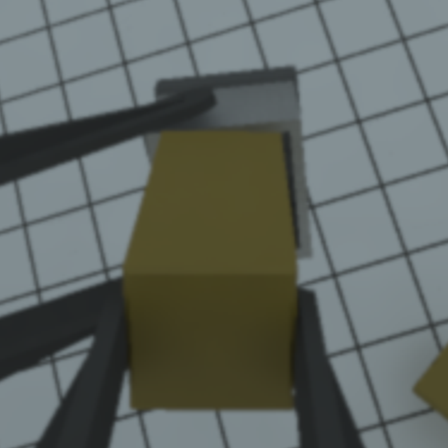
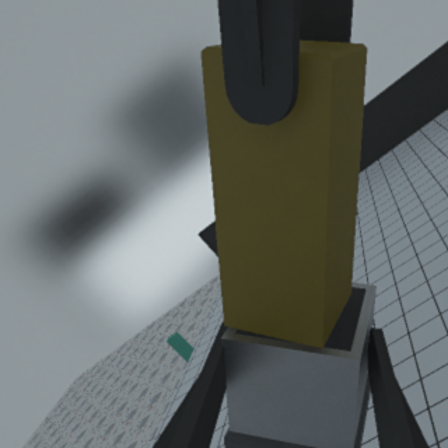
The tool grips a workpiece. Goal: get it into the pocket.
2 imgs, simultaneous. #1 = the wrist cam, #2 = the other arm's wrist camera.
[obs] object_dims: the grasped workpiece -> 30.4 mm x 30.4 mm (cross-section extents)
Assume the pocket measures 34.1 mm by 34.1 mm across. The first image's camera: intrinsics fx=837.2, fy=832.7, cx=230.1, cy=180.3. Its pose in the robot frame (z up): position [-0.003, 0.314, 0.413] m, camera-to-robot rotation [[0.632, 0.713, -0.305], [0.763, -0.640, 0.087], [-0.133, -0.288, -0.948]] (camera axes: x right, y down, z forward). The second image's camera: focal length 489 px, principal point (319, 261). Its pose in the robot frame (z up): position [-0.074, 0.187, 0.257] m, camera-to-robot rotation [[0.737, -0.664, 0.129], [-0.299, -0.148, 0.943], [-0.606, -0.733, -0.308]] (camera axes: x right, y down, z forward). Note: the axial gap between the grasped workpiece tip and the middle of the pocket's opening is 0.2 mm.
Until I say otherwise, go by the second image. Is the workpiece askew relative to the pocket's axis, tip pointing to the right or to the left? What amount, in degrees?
0.0°
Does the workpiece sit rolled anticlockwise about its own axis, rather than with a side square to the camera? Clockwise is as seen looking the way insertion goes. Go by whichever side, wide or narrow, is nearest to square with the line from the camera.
No
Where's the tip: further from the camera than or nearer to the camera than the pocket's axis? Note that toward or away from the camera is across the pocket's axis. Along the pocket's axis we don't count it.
Nearer
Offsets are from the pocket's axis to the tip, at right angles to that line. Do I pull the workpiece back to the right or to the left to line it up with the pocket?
right
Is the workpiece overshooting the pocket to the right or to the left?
left
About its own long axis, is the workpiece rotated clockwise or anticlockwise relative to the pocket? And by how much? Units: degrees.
6.4° clockwise
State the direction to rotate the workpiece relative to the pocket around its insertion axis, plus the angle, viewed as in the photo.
counterclockwise, 6.4°
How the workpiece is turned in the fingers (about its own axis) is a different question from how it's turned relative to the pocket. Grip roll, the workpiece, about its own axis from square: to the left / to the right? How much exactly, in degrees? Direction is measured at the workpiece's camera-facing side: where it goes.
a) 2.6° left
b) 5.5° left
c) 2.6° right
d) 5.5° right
c
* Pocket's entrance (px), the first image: (231, 198)
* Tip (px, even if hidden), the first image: (221, 185)
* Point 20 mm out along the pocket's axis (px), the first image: (230, 230)
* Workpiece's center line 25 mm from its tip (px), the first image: (218, 224)
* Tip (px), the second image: (291, 311)
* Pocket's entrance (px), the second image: (305, 309)
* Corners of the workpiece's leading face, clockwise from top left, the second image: (268, 280), (347, 296), (320, 348), (228, 327)
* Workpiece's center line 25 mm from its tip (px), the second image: (291, 239)
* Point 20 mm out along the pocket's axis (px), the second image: (306, 253)
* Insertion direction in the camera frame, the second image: [-0.02, 0.88, 0.48]
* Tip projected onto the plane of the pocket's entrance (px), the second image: (291, 311)
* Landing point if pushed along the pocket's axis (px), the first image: (221, 184)
